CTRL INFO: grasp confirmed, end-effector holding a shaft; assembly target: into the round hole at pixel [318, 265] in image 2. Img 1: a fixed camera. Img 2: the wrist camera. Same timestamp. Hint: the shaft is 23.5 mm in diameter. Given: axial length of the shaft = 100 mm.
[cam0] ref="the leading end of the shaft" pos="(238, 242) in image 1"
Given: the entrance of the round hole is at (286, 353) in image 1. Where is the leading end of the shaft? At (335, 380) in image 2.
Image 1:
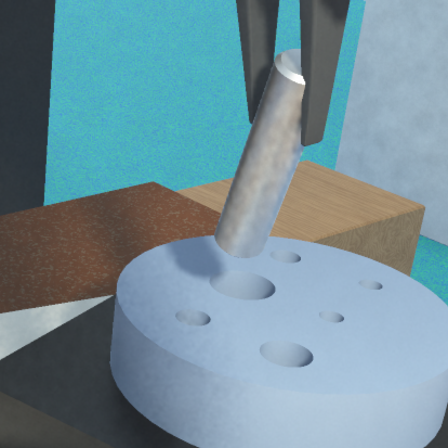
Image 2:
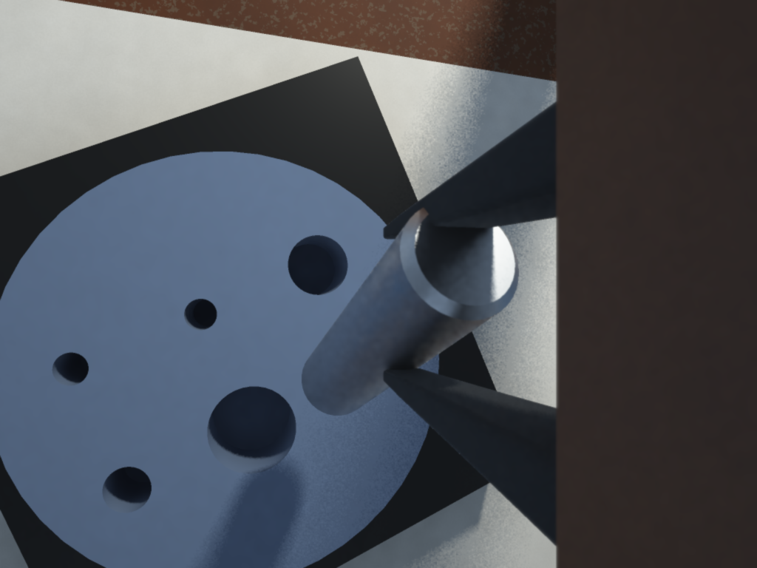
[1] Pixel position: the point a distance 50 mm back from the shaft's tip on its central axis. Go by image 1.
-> (269, 160)
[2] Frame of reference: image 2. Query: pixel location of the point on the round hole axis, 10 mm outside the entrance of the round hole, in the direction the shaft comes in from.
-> (321, 263)
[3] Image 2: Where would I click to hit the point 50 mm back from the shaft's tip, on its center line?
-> (381, 336)
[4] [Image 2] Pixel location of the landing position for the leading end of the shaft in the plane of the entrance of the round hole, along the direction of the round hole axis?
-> (321, 368)
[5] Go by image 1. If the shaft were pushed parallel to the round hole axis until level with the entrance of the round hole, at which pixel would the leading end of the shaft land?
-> (227, 314)
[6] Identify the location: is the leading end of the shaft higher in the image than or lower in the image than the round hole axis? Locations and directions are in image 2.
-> lower
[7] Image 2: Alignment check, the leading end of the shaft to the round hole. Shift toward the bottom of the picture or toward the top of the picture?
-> up
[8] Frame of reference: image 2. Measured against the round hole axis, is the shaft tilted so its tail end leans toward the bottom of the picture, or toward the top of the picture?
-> up
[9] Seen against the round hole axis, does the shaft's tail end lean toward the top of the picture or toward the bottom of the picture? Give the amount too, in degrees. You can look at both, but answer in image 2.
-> up, 20.3 degrees
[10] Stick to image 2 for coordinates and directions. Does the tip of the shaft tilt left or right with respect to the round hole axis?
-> left
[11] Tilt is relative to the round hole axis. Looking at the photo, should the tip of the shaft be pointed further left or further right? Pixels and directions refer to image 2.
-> It should be pointed further right.
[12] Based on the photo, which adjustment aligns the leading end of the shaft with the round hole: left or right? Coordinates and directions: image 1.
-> right
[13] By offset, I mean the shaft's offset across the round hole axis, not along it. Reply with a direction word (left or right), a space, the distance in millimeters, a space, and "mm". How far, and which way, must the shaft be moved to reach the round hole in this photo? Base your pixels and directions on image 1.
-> right 28.8 mm
